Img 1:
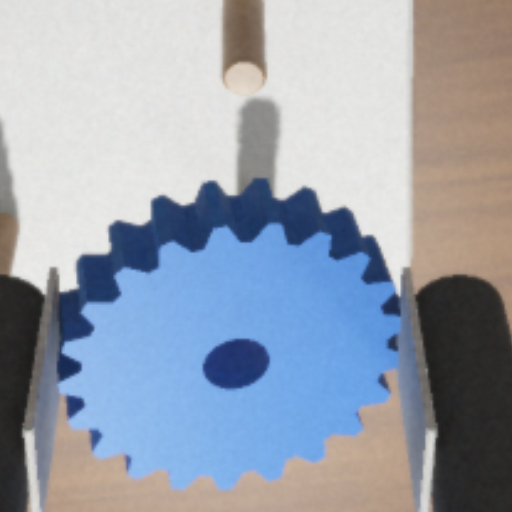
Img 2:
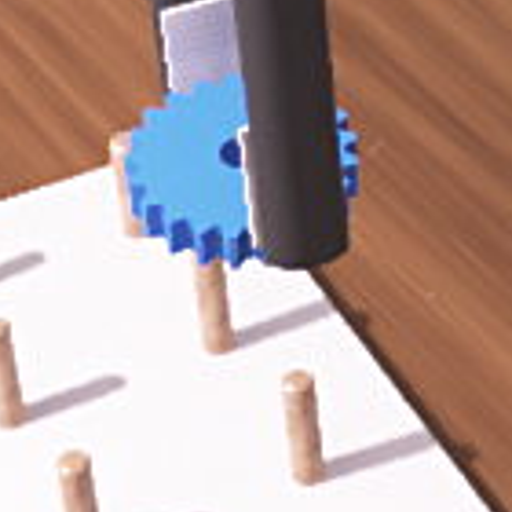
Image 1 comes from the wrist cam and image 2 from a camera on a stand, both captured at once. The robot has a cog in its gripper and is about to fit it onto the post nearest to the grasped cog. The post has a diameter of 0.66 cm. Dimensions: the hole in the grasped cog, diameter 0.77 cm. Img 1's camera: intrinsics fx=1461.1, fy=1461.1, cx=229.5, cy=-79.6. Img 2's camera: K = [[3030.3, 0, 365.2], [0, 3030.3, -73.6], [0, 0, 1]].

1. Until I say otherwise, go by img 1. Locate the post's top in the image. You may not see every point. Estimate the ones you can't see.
(244, 78)

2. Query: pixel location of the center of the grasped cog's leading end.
(224, 314)

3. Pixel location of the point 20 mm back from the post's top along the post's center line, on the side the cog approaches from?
(245, 163)

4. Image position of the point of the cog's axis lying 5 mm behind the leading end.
(231, 345)

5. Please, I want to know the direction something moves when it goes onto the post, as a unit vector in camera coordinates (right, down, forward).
[0.00, -0.46, 0.89]

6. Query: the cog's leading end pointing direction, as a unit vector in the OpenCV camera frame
[-0.17, -0.46, 0.87]

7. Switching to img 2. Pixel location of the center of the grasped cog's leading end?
(243, 185)

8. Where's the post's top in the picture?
(297, 377)

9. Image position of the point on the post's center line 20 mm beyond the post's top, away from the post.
(286, 290)

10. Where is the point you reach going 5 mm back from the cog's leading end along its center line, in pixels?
(241, 165)

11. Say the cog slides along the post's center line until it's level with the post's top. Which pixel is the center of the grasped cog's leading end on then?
(267, 377)

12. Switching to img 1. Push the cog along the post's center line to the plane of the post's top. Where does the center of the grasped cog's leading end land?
(225, 106)

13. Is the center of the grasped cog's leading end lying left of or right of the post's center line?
Left

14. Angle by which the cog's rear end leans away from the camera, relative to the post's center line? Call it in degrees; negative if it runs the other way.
1

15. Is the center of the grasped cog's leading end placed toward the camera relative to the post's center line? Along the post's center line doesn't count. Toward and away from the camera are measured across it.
No

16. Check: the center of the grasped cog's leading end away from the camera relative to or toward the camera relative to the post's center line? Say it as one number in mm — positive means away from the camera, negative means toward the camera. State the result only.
4.8

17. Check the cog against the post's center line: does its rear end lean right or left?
Right
